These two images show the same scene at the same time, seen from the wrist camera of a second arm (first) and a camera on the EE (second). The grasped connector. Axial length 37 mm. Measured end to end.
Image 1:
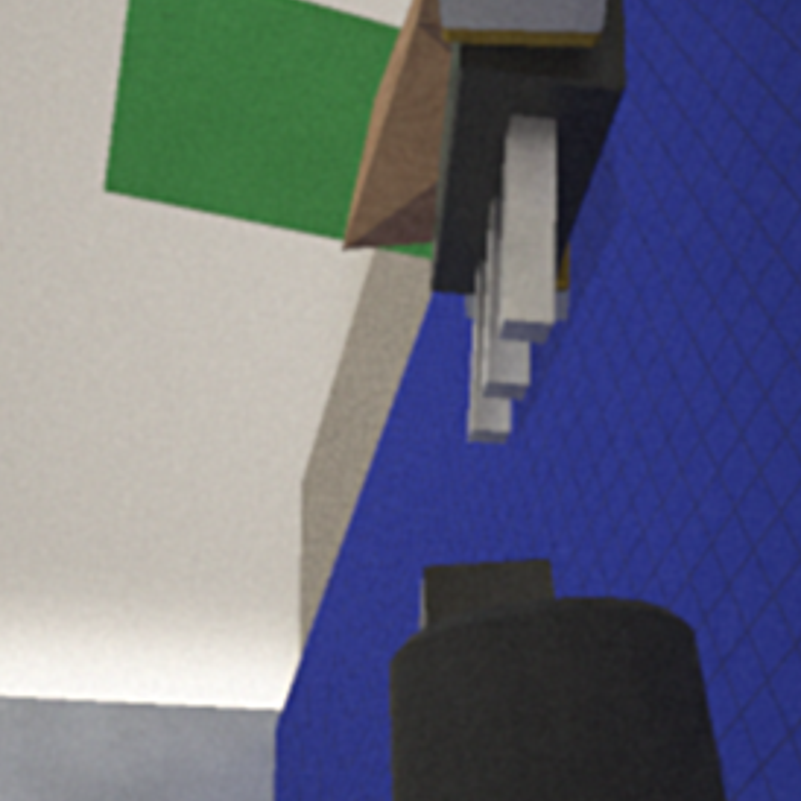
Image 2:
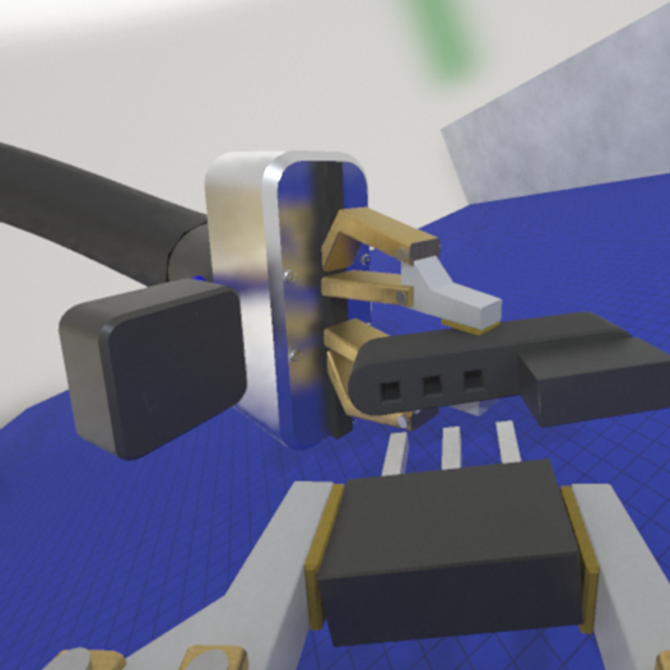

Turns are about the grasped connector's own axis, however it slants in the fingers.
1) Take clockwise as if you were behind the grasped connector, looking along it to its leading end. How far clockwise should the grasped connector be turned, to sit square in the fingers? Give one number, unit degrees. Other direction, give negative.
7
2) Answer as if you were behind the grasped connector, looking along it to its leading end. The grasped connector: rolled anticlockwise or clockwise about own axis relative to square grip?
anticlockwise
